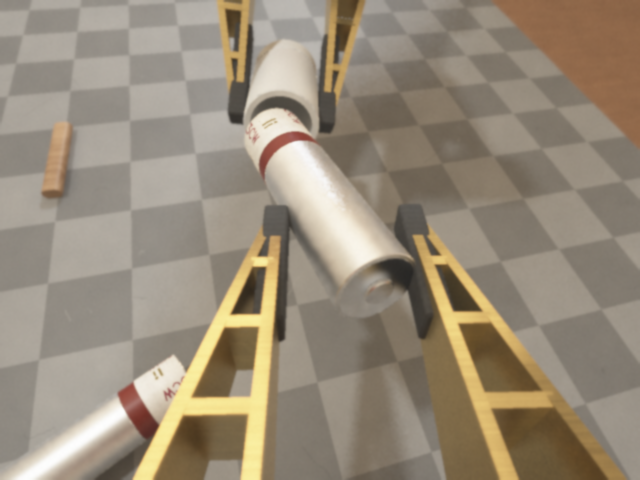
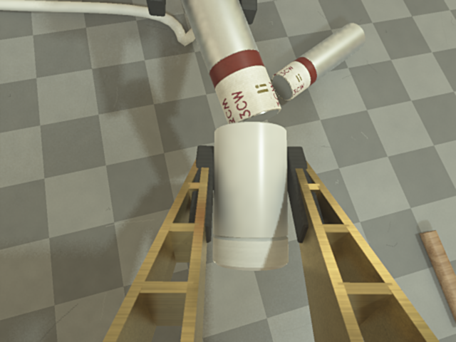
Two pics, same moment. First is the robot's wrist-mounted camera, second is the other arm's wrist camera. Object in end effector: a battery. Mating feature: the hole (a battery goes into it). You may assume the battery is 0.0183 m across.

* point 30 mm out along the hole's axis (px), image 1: (276, 184)
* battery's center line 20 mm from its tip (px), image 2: (234, 65)
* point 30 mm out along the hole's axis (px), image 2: (250, 46)
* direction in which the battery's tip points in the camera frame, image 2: [0.35, 0.93, -0.04]
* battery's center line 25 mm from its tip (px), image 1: (303, 180)
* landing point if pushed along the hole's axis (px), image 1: (274, 129)
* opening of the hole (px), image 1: (281, 125)
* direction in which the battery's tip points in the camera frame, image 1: [-0.39, -0.63, 0.67]
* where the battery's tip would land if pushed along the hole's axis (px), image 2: (255, 133)
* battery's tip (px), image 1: (273, 136)

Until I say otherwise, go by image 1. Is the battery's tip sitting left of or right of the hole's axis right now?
left

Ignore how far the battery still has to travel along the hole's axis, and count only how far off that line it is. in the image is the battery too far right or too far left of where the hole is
too far left
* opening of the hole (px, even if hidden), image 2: (250, 131)

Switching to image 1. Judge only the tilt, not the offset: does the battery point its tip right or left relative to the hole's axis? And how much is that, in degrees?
21° left

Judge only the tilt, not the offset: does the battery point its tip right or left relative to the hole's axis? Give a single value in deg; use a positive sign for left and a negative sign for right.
21
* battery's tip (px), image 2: (255, 120)
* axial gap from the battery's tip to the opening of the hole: 4.4 mm

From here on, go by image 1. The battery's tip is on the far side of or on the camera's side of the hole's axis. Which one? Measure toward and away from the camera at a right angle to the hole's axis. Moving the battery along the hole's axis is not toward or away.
far side

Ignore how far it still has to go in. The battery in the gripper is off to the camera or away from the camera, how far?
Away from the camera, 1.7 mm.

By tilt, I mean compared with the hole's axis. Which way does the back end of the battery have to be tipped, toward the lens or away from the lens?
Away from the lens

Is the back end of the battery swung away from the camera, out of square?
No
